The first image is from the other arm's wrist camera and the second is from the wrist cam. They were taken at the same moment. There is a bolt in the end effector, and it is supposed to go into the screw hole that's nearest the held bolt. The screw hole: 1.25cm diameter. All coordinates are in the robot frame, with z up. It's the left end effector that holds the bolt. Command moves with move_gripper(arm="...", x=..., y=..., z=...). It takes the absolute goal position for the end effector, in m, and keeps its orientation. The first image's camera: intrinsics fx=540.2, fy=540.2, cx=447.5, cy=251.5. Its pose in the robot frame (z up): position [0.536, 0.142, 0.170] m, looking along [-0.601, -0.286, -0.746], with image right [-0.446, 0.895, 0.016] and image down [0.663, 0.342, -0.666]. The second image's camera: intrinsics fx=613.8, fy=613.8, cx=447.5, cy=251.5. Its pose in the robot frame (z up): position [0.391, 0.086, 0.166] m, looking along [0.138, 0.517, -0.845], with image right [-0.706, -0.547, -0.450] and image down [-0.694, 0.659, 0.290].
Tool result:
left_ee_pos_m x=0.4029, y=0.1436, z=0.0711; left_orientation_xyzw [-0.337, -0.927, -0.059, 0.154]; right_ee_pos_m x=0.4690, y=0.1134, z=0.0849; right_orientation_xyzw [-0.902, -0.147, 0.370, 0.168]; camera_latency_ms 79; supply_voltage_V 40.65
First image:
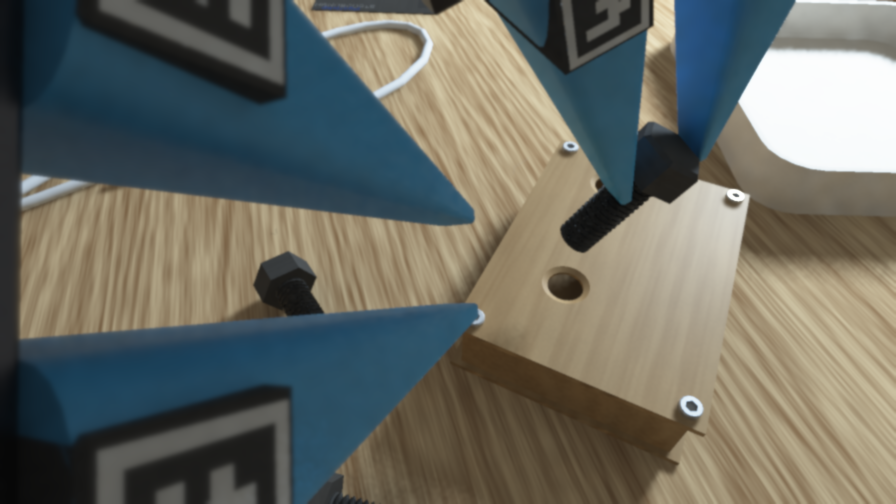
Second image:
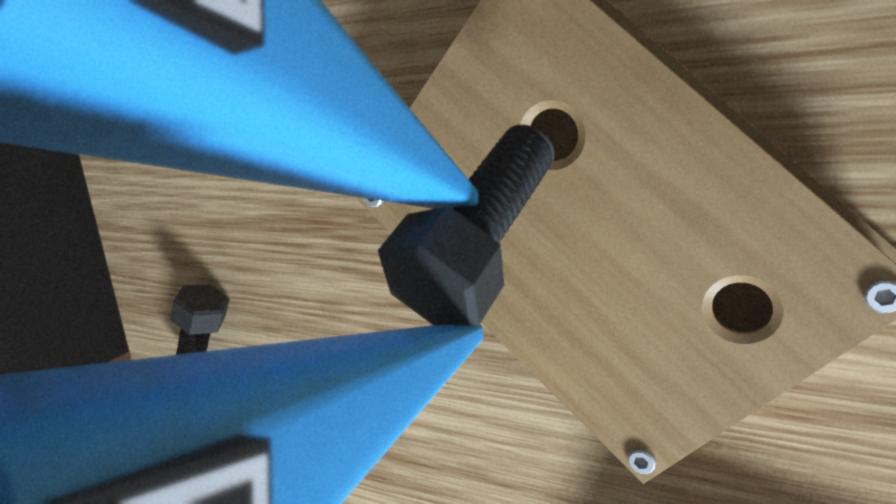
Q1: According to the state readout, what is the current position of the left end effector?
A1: x=0.4029, y=0.1436, z=0.0711
